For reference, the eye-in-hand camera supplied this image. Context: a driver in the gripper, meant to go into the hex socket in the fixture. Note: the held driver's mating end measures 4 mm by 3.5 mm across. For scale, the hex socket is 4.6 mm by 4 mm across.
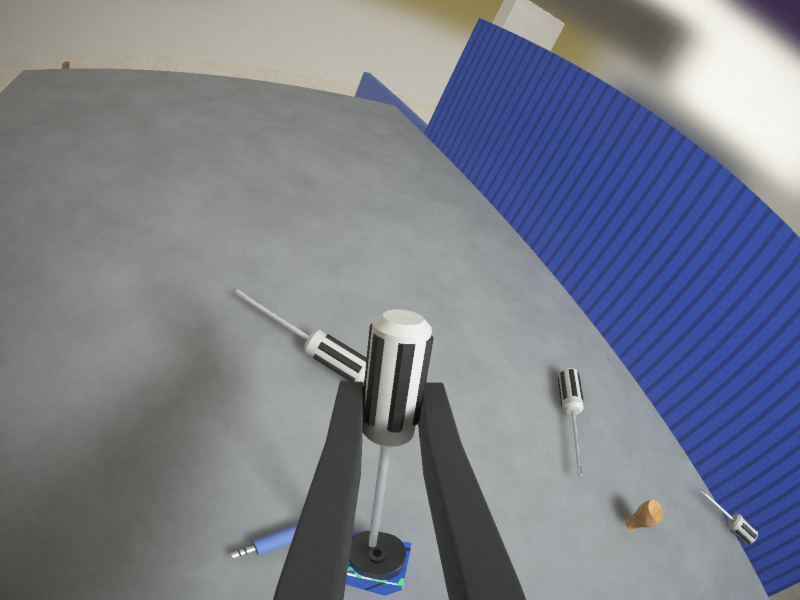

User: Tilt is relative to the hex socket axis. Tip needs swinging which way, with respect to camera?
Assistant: Away from the camera.
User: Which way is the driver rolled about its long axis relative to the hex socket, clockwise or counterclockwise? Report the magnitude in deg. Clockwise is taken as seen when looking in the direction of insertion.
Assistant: Unclear from this view: somewhere between 6 deg clockwise and 25 deg counterclockwise. A closer look or another angle would help.
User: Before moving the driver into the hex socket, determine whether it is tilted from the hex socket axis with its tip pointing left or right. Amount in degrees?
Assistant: left, 9 deg
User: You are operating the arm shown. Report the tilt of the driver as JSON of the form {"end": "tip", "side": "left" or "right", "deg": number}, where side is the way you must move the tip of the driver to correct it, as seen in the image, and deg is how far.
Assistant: {"end": "tip", "side": "right", "deg": 9}
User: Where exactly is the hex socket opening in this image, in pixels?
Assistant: (377, 553)
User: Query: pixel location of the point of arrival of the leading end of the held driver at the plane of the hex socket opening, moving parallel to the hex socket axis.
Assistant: (372, 546)
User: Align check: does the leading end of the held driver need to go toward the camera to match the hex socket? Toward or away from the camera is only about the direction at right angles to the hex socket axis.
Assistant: yes
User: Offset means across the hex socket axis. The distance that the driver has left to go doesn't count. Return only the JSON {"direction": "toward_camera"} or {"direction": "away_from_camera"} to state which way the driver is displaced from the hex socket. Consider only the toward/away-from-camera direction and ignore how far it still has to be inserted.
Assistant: {"direction": "away_from_camera"}
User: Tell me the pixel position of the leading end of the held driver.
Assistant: (372, 544)
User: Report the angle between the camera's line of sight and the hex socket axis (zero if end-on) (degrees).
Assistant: 18 deg
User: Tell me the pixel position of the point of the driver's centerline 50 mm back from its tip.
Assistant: (382, 469)
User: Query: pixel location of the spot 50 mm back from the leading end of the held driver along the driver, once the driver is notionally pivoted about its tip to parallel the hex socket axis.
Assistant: (366, 501)
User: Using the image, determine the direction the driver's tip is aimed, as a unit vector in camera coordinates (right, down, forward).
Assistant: [-0.12, 0.94, 0.32]
